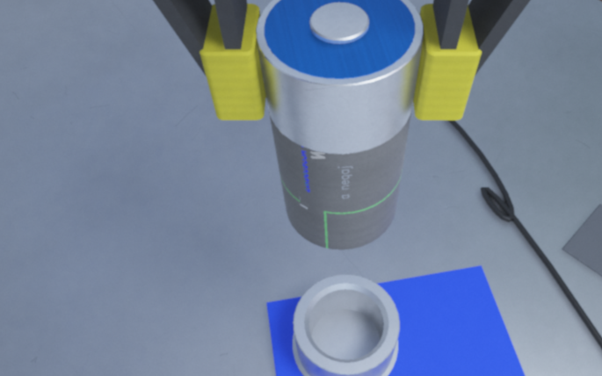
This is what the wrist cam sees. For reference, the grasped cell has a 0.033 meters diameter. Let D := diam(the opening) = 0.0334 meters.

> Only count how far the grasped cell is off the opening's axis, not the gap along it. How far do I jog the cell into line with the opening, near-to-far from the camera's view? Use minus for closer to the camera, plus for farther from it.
-1 mm

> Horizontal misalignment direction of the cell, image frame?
left

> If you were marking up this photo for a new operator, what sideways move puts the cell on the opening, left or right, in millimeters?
Right, 4 mm

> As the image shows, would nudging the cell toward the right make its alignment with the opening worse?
No
